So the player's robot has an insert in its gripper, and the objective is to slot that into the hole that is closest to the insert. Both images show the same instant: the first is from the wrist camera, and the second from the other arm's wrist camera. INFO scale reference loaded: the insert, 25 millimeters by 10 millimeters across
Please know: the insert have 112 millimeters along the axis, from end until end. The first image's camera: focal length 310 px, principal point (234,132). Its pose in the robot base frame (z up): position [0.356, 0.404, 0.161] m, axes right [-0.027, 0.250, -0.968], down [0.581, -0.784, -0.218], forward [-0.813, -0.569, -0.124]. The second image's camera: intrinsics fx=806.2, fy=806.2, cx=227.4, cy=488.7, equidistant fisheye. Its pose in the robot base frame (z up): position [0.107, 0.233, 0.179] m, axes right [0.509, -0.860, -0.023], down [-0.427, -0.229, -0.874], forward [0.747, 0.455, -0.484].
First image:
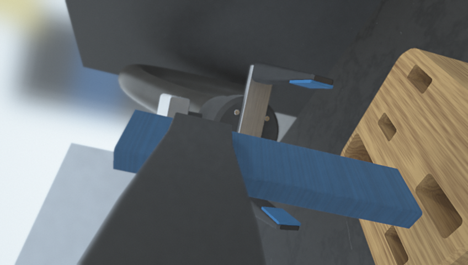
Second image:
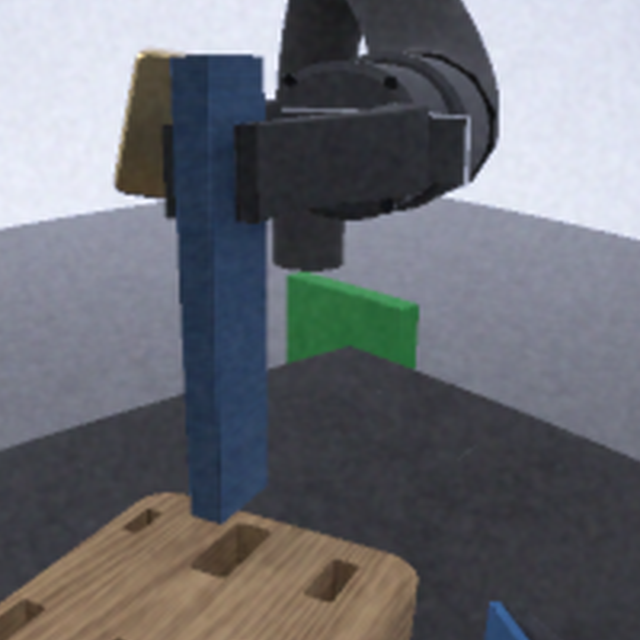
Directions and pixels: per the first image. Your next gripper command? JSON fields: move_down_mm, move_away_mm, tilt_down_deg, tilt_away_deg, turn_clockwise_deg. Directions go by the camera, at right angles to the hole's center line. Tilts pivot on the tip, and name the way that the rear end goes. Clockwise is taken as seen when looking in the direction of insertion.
{"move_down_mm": 0.0, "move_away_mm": 0.0, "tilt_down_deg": 0, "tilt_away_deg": 0, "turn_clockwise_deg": 0}
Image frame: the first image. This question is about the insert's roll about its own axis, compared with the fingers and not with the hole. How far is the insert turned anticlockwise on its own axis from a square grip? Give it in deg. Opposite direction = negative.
-7
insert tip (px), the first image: (402,196)
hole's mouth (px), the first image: (436,204)
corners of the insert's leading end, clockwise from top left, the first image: (396,167), (423,213), (408,230), (384,183)
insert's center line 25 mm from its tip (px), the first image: (345,184)
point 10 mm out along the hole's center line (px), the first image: (414,199)
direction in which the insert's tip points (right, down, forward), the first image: [0.97, 0.22, 0.12]
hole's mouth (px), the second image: (231,548)
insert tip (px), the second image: (230,498)
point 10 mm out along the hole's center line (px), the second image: (230,517)
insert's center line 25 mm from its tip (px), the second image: (228,412)
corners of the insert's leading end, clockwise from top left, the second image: (188,515), (238,475), (269,483), (221,525)
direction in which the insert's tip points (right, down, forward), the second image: [0.02, 0.87, 0.49]
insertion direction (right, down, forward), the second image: [0.02, 0.87, 0.48]
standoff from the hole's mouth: 16 mm
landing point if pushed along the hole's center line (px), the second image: (231,548)
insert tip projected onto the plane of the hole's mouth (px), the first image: (436,204)
